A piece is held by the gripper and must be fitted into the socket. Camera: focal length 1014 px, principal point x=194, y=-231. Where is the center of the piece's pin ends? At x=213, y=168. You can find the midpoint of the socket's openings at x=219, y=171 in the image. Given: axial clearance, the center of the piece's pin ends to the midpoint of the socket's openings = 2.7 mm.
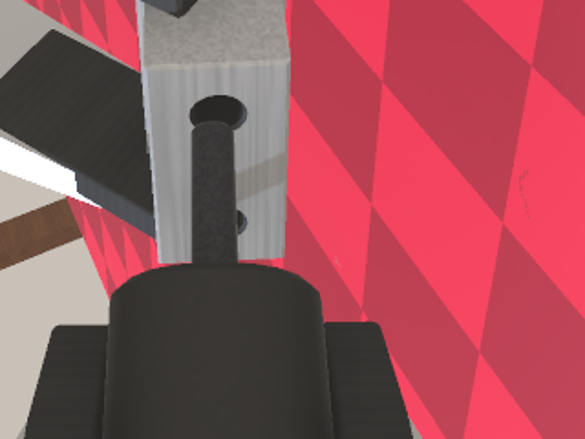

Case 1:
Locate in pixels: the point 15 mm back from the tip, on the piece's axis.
x=215, y=319
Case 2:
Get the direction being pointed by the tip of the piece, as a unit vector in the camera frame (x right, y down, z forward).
[0.00, -0.71, 0.70]
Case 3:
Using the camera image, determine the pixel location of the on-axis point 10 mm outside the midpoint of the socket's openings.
x=224, y=253
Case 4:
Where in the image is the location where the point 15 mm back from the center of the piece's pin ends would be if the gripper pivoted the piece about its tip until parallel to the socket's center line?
x=220, y=302
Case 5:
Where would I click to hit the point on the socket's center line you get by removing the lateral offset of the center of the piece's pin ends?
x=221, y=193
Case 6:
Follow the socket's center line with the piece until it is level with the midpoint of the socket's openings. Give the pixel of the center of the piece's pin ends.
x=211, y=146
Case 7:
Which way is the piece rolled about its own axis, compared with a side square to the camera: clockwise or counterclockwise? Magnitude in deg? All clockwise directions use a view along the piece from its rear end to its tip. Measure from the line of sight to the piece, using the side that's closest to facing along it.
0 degrees
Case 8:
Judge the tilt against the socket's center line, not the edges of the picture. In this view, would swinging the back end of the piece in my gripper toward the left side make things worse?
Yes
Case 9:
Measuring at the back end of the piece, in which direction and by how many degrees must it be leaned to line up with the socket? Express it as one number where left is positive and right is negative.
-2°
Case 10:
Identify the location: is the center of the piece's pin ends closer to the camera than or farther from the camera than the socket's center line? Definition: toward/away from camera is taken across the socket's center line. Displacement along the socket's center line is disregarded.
closer
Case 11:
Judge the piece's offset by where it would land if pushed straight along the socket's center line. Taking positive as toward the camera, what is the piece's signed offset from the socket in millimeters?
+4.3 mm
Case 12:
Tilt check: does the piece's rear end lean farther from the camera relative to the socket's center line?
yes
